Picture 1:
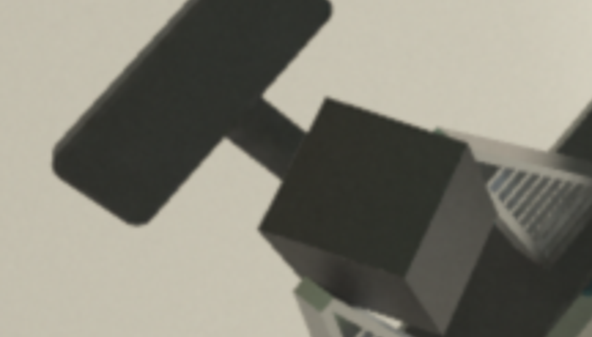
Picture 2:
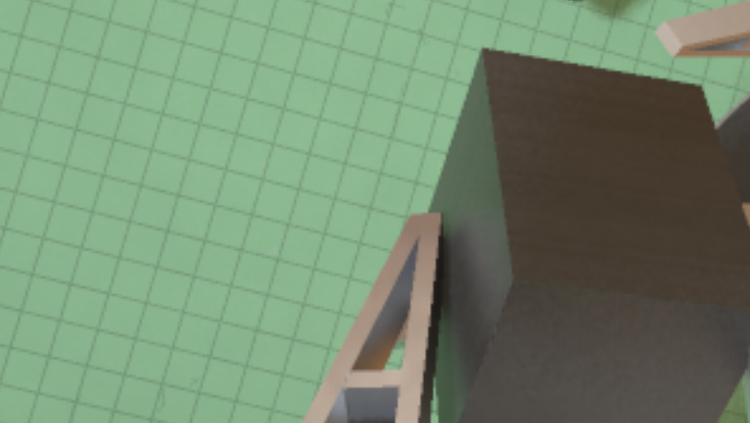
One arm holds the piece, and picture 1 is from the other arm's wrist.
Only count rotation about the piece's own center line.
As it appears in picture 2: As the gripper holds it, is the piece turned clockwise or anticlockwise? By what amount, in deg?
19° clockwise
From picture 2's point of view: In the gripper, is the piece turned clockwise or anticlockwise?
clockwise
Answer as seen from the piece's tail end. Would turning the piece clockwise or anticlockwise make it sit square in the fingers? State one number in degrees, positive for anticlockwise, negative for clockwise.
+19
